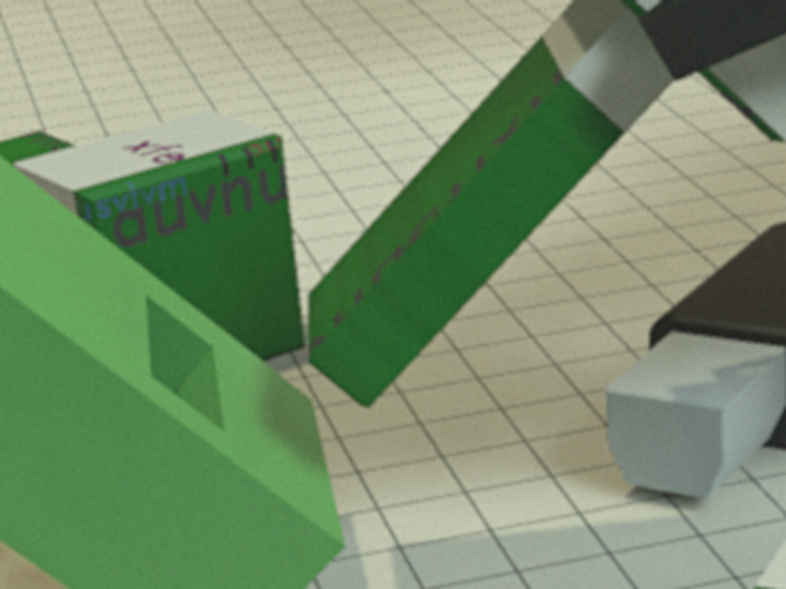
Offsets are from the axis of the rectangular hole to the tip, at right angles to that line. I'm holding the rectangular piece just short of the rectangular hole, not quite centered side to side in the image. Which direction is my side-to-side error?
Rightward.

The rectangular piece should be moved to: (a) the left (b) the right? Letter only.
a

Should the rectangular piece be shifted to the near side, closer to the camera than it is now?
Yes

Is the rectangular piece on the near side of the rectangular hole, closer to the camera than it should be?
No

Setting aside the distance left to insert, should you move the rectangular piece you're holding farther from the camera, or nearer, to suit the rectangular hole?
Nearer
